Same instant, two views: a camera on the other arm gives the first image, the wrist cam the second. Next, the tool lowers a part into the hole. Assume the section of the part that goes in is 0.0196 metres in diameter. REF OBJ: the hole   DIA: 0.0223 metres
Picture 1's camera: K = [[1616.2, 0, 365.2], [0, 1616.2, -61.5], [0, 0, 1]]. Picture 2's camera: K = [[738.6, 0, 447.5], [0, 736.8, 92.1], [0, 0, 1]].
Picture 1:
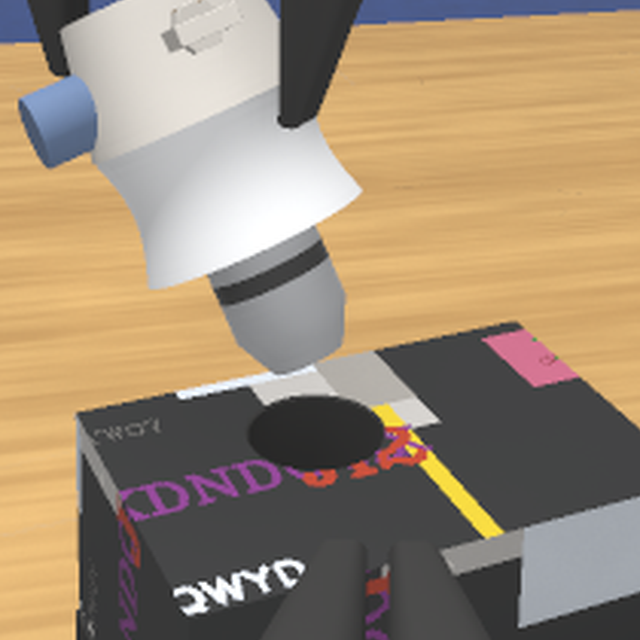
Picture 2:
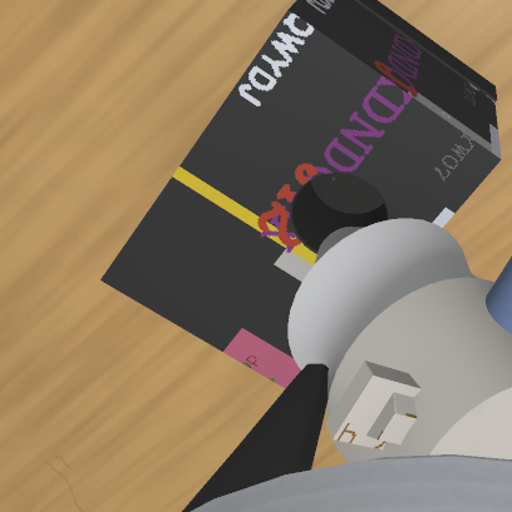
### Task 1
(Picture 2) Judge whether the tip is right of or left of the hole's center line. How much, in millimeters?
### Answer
right, 3 mm
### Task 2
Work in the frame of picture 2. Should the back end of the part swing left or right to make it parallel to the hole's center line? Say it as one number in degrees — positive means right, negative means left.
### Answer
-28.2
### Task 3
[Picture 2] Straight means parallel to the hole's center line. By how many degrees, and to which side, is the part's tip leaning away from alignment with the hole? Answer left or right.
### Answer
28.2 degrees, left
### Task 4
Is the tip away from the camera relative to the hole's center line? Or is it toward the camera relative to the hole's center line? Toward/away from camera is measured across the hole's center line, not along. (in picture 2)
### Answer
away
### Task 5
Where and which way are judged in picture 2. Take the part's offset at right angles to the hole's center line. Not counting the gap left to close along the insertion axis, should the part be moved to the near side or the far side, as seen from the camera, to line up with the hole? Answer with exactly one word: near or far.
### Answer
near
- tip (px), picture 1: (308, 357)
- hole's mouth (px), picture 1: (315, 431)
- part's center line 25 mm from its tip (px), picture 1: (247, 218)
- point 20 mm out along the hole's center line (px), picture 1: (318, 320)
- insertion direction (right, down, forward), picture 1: [-0.02, 0.97, 0.25]
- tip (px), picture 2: (344, 252)
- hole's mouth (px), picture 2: (339, 217)
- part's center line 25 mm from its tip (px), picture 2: (390, 316)
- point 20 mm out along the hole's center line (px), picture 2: (324, 265)
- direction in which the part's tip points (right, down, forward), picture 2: [-0.47, -0.32, 0.82]
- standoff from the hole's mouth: 12 mm
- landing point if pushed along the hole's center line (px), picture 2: (351, 225)
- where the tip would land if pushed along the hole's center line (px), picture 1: (307, 420)
